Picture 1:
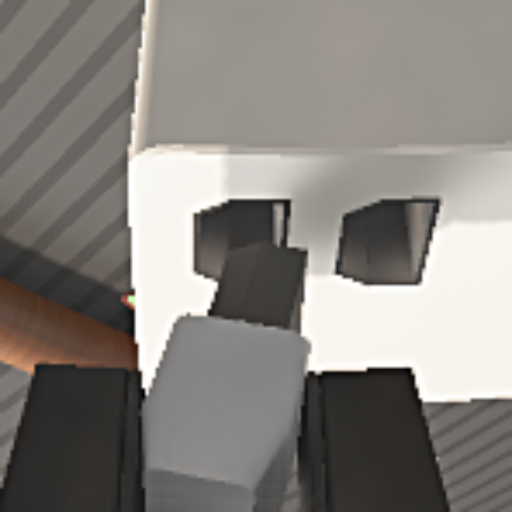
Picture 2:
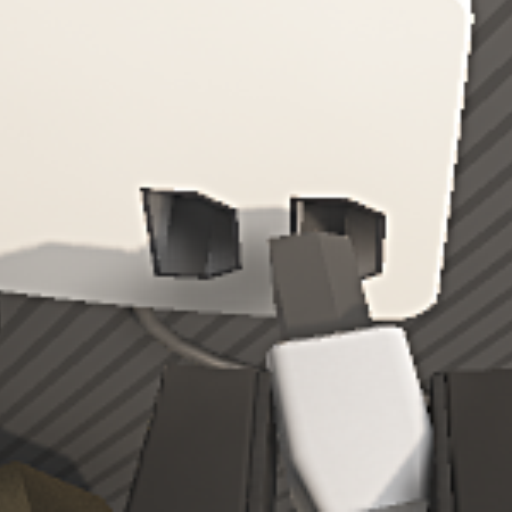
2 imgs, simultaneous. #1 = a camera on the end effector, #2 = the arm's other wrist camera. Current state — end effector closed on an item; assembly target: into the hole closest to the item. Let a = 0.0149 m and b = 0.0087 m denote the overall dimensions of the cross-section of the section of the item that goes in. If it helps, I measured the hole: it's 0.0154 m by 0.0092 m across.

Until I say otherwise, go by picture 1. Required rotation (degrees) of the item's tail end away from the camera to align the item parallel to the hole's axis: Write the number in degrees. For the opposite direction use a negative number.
8
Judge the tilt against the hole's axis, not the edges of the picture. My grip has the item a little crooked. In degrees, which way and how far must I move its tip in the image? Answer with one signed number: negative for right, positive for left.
12°
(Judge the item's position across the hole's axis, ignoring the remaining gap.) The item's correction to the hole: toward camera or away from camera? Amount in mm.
Toward camera, 2.2 mm.
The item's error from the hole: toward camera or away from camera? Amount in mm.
Away from camera, 2.2 mm.
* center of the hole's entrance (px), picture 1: (239, 244)
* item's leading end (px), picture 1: (266, 287)
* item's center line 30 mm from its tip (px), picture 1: (202, 499)
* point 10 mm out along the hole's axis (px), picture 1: (239, 314)
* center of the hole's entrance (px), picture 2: (337, 244)
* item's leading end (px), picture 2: (309, 264)
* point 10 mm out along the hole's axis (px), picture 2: (336, 313)
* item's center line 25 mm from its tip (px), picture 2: (359, 467)
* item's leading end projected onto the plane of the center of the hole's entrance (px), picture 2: (311, 232)
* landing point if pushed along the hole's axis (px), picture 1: (265, 255)
